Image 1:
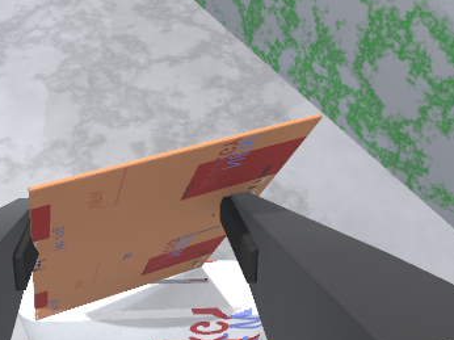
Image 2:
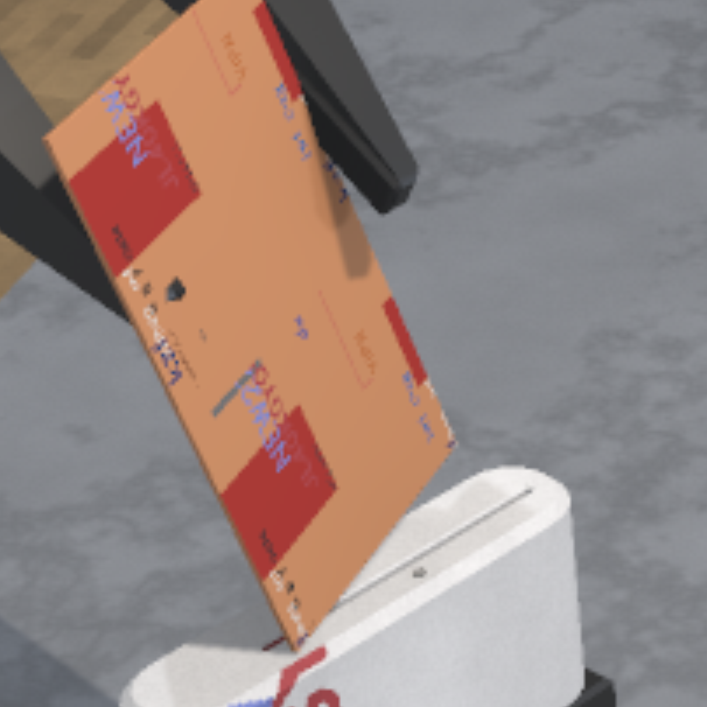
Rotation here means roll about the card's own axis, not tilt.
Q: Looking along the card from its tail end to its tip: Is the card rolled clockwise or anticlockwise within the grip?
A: anticlockwise
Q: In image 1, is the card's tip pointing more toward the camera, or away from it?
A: away
